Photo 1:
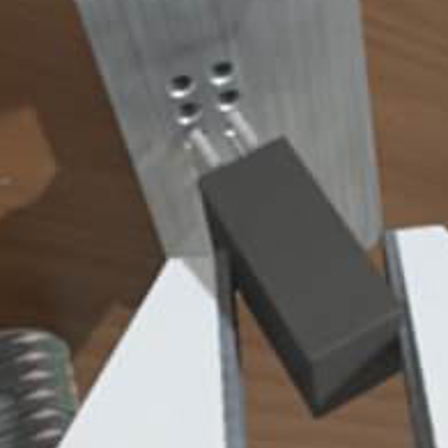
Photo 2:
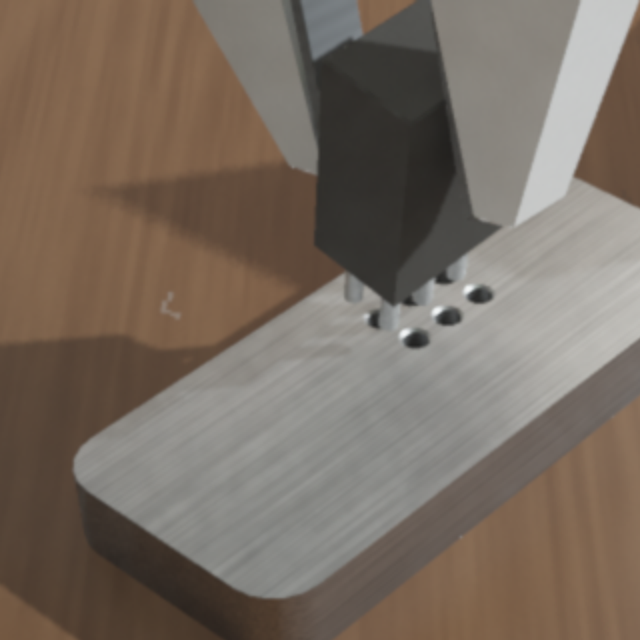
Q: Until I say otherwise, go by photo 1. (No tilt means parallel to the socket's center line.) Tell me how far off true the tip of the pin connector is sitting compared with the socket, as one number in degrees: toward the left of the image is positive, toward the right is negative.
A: 11°
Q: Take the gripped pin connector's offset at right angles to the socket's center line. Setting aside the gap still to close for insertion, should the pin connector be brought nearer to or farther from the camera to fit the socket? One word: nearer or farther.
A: nearer
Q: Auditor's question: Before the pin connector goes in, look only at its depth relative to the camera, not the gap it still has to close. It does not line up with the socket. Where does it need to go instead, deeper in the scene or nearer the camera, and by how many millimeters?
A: Nearer the camera, 3.1 mm
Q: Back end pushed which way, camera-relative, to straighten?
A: Toward the camera.
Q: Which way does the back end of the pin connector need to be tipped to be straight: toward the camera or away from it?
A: The back end needs to be tipped toward the camera.
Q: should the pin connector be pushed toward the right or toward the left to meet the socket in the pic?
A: toward the right
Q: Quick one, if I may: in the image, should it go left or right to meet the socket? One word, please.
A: right
